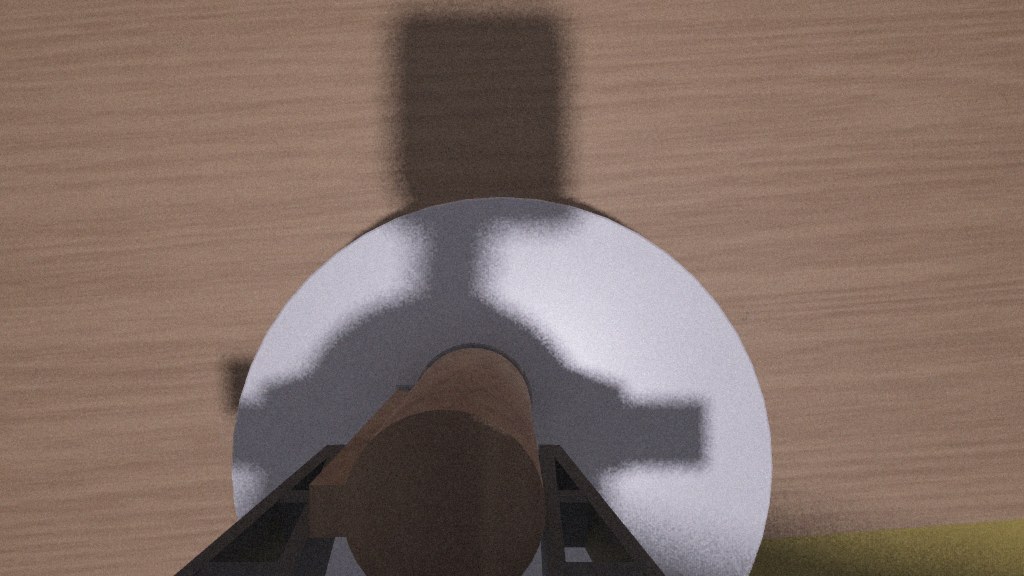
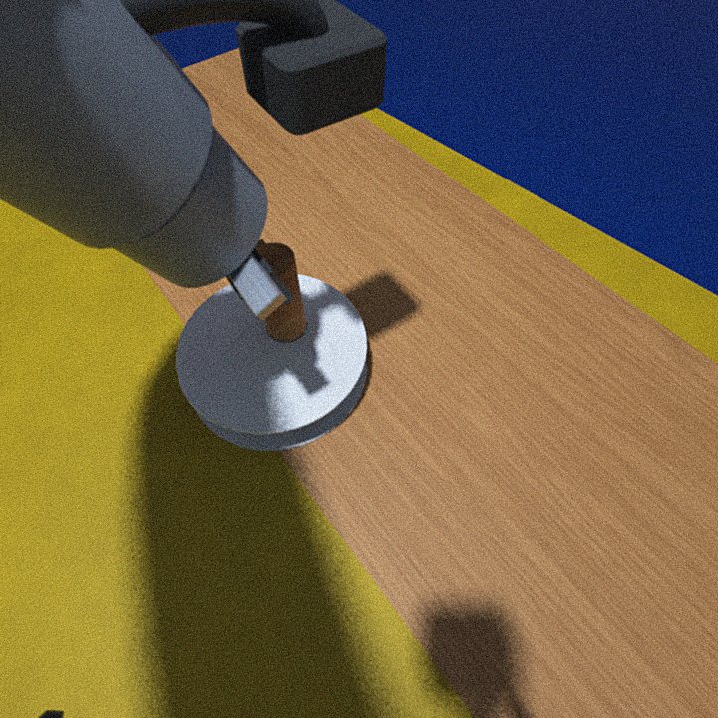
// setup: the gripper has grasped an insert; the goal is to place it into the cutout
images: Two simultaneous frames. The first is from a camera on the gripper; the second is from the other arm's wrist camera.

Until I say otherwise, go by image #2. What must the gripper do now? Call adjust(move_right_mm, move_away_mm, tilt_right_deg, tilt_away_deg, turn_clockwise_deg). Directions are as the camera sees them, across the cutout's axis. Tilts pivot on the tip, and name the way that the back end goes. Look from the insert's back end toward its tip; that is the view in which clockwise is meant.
adjust(0.1, 0.0, 0, 0, 0)
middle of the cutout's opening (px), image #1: [473, 402]
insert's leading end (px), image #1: [472, 405]
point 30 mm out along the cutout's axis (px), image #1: [461, 442]
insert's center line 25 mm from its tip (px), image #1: [463, 438]
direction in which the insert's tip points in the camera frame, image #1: [0.00, -0.03, 1.00]
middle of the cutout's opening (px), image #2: [287, 326]
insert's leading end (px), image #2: [286, 324]
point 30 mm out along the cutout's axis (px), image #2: [280, 294]
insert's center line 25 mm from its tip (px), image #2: [280, 298]
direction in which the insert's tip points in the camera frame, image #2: [0.01, 0.53, 0.85]
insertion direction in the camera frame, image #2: [0.01, 0.53, 0.84]
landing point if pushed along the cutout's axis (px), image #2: [287, 326]
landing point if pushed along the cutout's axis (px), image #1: [473, 403]

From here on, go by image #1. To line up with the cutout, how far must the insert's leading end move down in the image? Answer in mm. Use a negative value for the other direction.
-0.1
